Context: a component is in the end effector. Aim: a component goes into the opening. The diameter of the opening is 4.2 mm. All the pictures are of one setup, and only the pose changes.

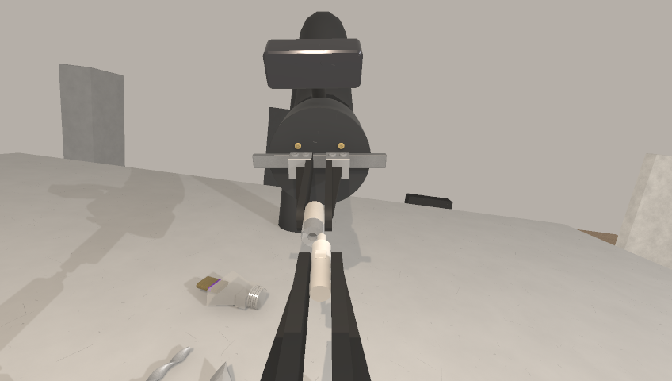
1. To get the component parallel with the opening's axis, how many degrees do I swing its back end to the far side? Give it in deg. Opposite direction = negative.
-1.9
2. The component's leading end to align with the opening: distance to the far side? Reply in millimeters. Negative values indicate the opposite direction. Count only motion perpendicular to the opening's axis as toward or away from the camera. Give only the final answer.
2.0
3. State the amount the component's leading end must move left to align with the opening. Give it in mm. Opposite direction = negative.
4.0
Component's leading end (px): (321, 237)
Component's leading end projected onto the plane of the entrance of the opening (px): (321, 233)

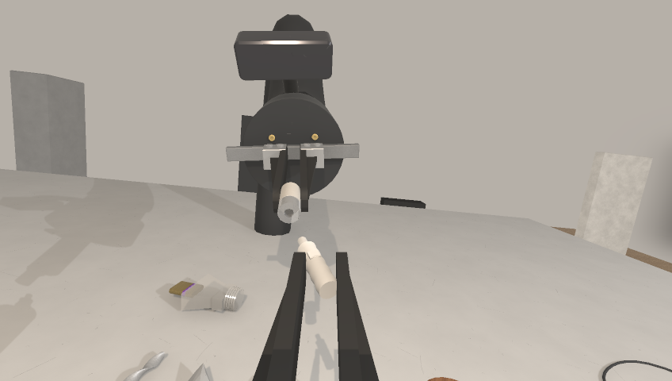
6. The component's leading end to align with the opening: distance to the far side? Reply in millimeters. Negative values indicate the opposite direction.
-7.6
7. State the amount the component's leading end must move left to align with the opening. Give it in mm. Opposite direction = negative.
5.8
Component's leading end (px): (301, 240)
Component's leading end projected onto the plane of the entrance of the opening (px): (301, 228)

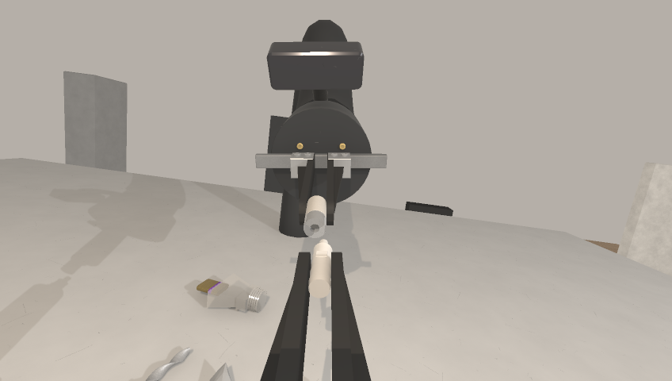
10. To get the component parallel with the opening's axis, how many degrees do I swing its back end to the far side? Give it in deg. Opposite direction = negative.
5.3
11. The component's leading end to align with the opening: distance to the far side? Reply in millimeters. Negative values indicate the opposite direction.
-3.1
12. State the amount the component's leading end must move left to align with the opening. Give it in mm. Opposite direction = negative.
4.2
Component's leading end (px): (323, 243)
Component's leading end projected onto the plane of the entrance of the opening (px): (323, 234)

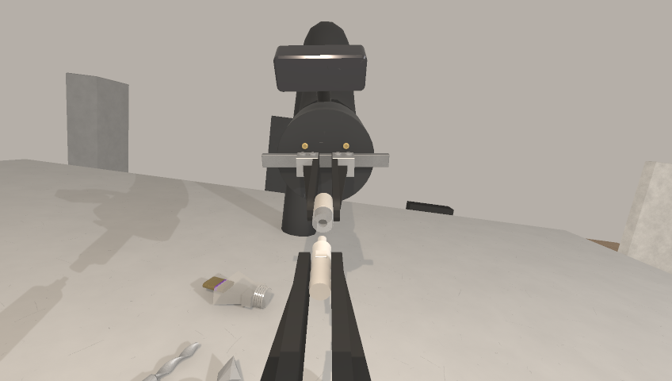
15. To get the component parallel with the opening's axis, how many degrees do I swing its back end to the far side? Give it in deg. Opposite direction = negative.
0.0
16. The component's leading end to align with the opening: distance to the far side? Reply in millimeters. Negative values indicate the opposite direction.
0.0
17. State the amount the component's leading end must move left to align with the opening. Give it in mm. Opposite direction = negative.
0.0
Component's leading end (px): (322, 239)
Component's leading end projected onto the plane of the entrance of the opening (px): (322, 223)
